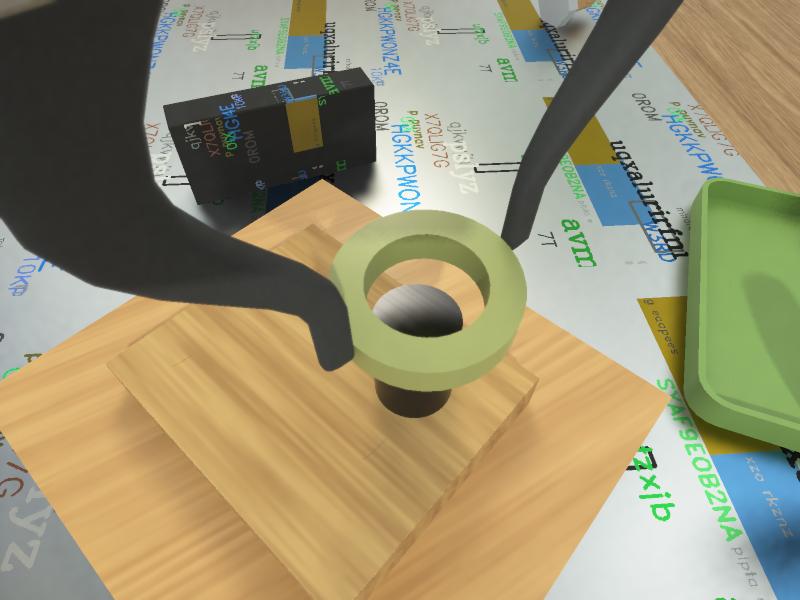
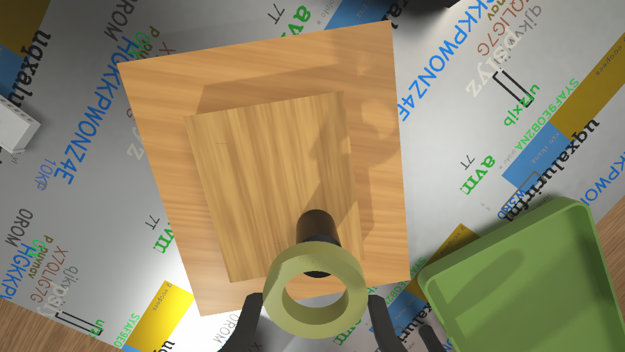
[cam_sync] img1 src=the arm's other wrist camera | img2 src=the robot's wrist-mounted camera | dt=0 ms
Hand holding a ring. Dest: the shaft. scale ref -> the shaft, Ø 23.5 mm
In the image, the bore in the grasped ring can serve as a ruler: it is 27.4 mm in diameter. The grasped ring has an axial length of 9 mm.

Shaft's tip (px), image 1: (417, 318)
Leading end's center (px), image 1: (425, 305)
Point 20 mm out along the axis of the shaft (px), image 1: (420, 265)
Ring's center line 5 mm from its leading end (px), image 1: (425, 293)
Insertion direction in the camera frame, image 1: [-0.01, 0.63, 0.78]
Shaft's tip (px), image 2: (319, 256)
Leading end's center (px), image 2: (315, 283)
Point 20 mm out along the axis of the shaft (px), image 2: (322, 283)
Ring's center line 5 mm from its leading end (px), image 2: (315, 291)
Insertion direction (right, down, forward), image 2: [-0.06, -0.25, 0.97]
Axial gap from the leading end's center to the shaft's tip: 12.6 mm
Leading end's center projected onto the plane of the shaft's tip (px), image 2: (314, 266)
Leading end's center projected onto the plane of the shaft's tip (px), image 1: (422, 336)
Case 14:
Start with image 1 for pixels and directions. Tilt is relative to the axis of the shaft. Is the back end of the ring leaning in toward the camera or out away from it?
toward
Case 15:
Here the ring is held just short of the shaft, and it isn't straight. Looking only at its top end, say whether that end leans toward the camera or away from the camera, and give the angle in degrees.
Toward the camera, 5°
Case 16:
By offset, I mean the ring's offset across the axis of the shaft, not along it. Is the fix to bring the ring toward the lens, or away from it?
Away from the lens, 5.5 mm.
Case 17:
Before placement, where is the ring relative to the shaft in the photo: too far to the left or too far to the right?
It's too far to the right.
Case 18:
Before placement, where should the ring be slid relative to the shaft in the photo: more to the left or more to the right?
It should be slid more to the left.
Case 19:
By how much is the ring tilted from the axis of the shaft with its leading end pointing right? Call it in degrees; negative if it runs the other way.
0
